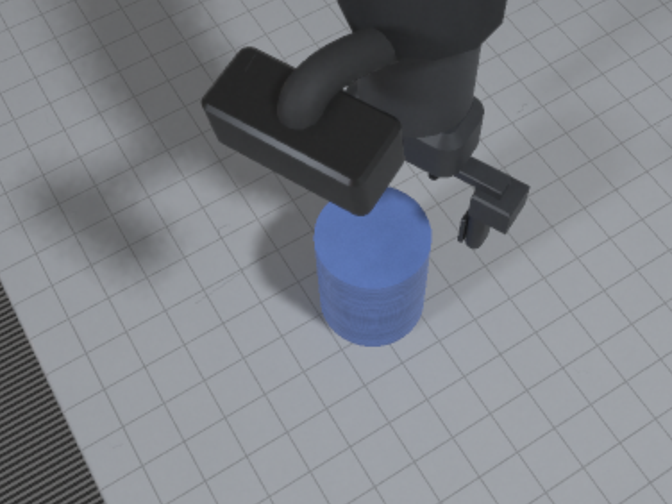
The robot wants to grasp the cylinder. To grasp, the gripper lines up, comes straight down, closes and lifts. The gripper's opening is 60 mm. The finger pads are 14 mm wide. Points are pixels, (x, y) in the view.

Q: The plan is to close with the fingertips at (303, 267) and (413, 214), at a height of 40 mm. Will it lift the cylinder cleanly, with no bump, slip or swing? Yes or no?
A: Yes
